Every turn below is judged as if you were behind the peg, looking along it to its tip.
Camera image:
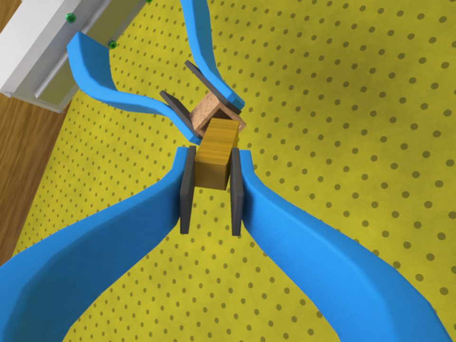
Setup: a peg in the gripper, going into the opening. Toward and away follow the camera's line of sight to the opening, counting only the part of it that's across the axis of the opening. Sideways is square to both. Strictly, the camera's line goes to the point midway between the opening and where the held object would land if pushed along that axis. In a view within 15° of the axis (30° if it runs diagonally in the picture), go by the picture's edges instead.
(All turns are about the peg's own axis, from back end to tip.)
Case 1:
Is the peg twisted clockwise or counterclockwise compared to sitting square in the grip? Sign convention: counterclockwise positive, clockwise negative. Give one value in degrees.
1
